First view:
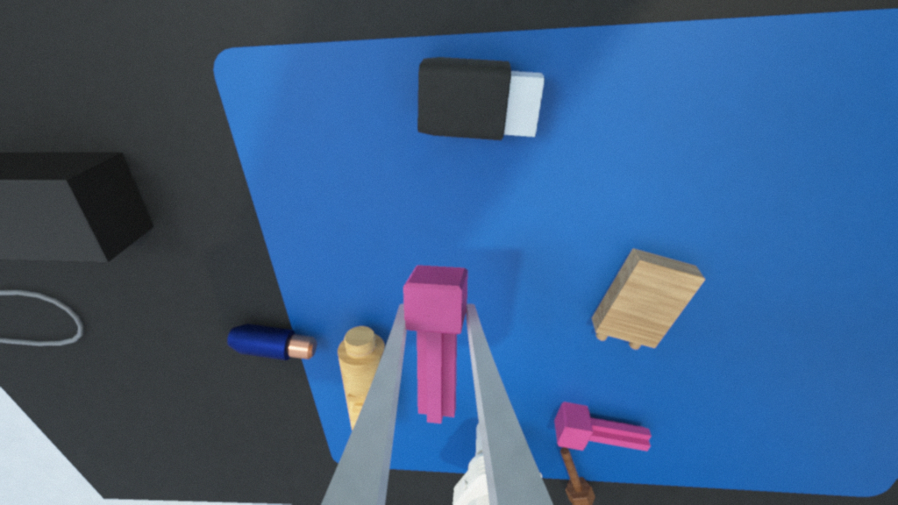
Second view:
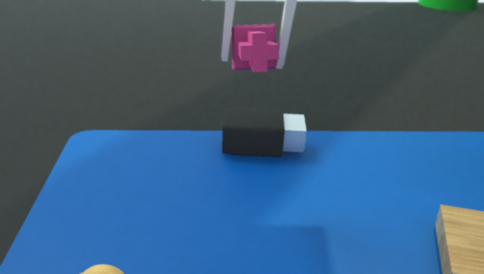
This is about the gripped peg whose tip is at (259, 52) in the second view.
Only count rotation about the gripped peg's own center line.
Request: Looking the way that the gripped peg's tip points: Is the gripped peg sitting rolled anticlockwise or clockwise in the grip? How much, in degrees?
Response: 10° clockwise
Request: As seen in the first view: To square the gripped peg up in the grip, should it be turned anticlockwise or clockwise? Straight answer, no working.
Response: Anticlockwise
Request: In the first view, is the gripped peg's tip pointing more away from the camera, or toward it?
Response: Away
